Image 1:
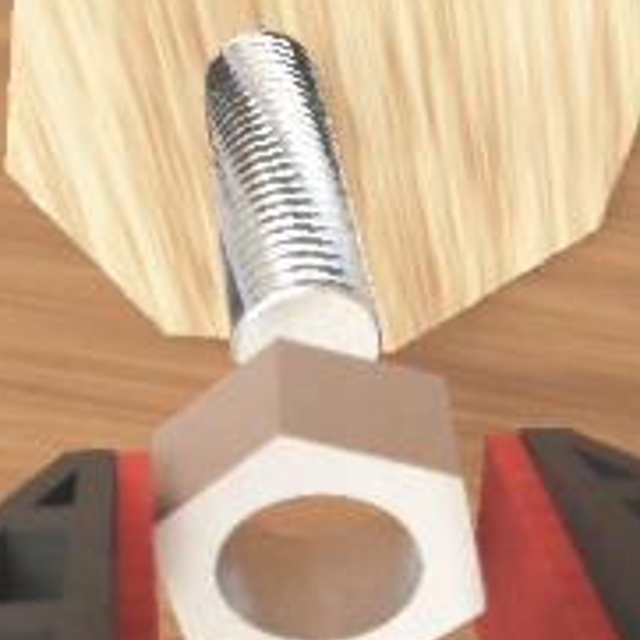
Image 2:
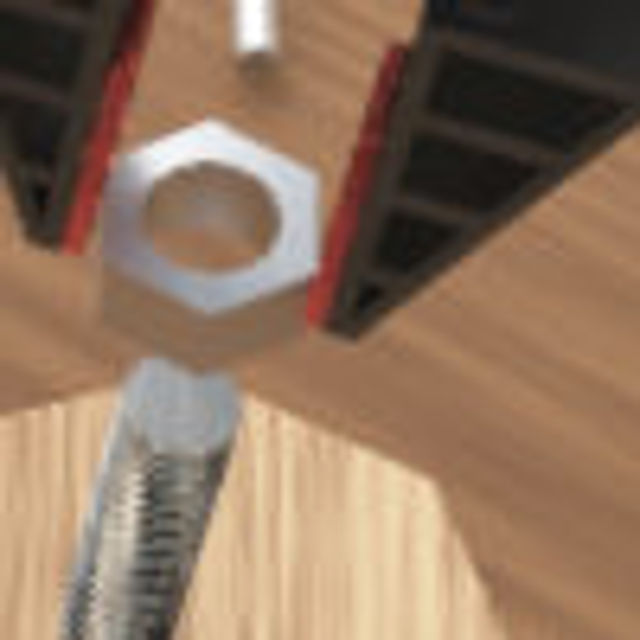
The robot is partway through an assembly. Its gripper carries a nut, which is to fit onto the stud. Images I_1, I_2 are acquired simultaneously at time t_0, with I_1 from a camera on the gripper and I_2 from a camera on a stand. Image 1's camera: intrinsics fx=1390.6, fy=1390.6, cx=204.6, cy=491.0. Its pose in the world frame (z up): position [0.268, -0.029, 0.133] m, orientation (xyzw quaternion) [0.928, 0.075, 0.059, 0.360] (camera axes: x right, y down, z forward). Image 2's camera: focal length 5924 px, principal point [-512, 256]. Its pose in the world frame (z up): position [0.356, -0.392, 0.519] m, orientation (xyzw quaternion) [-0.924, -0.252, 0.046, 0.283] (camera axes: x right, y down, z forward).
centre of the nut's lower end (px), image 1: [313, 466]
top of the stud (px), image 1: [308, 349]
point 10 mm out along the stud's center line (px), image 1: [323, 433]
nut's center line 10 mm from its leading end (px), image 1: [318, 570]
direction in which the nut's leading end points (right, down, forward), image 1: [0.03, -0.66, 0.75]
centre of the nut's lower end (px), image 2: [200, 282]
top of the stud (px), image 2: [182, 401]
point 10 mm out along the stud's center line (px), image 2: [199, 345]
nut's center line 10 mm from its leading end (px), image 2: [210, 218]
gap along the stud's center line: 16.2 mm
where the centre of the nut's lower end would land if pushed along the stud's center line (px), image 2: [173, 375]
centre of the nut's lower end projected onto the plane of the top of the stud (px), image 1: [289, 324]
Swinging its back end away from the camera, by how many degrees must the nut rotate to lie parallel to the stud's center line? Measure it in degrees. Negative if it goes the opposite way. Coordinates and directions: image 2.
-2
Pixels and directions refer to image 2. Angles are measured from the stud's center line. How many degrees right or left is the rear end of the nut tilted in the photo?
5° left.
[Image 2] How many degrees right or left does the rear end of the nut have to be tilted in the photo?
5° right.
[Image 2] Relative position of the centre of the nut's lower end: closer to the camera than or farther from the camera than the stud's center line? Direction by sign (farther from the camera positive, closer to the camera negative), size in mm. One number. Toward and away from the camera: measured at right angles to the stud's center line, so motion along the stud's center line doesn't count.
2.5
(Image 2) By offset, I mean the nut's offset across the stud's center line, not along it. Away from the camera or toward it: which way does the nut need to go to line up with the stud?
toward
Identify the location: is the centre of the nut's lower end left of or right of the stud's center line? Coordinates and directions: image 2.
left
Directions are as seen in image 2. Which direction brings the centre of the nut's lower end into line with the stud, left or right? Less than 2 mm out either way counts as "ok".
ok
